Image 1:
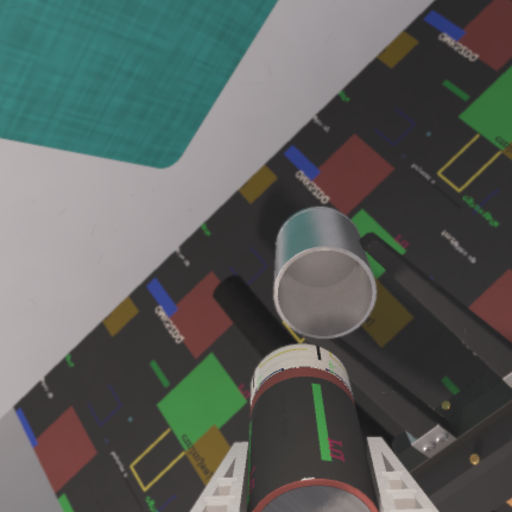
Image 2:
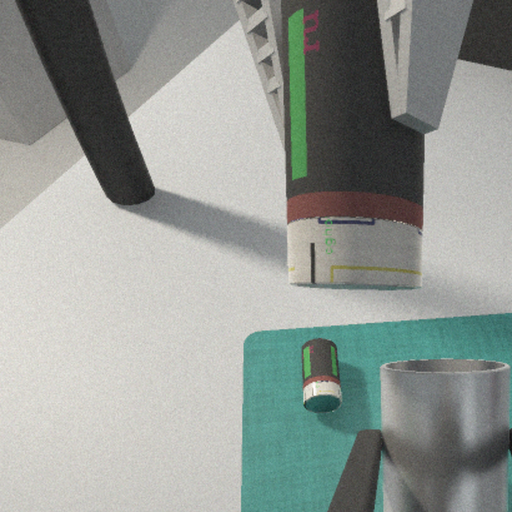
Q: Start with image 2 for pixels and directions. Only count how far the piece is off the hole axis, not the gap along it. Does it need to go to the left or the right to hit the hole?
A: right

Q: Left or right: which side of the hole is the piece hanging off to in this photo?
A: left

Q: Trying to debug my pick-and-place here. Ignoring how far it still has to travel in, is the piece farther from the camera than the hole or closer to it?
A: Closer

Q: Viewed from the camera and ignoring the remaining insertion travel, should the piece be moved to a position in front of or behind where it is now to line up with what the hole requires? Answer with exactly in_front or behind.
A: behind

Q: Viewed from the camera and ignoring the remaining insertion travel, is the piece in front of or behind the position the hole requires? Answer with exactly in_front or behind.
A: in_front

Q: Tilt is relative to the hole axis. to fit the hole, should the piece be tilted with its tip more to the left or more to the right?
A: right
